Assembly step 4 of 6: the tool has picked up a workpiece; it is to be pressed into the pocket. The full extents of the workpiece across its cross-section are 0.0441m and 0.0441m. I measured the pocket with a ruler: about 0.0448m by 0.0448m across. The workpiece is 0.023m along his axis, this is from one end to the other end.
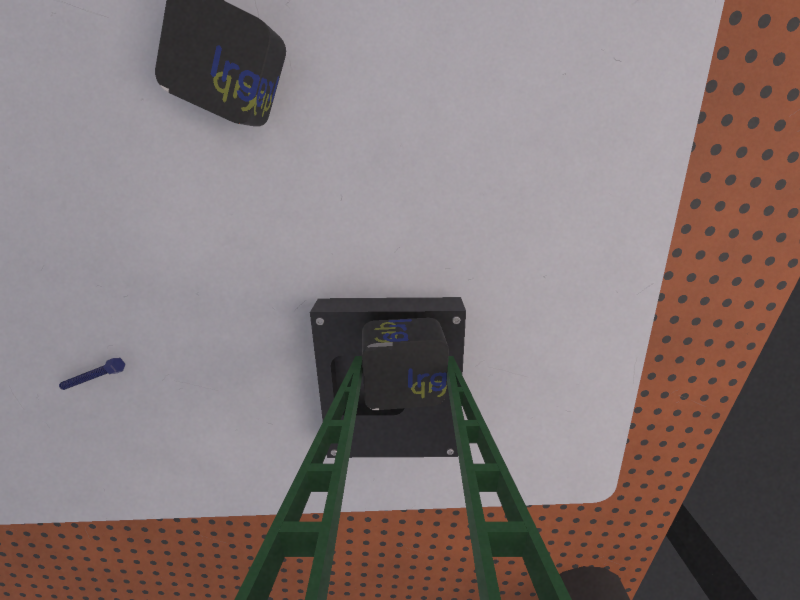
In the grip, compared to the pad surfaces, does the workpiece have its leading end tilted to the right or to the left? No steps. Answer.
Left

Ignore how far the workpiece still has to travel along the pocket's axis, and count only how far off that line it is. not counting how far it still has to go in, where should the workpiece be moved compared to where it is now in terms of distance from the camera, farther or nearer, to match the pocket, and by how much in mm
farther, 31 mm

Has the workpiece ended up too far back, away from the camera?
No

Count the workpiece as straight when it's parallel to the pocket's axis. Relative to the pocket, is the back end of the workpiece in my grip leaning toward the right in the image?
Yes

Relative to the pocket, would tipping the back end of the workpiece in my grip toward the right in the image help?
No

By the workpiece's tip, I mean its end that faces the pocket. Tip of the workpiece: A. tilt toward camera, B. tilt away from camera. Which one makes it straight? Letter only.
B

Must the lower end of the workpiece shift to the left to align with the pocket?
Yes

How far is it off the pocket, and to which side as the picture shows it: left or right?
18 mm to the right

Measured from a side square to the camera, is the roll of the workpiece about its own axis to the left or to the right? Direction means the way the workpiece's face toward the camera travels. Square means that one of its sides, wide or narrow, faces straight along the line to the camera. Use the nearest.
Right
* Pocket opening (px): (368, 386)
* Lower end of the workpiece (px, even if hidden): (401, 351)
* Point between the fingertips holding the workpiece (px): (404, 361)
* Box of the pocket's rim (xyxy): [329, 355, 405, 415]
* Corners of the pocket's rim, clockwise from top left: (329, 355), (404, 355), (405, 415), (335, 415)
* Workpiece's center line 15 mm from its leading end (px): (404, 367)
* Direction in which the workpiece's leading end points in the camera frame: [-0.11, -0.45, 0.89]
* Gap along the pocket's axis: 6 mm
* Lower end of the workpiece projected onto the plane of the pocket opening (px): (401, 346)
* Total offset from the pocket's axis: 35 mm
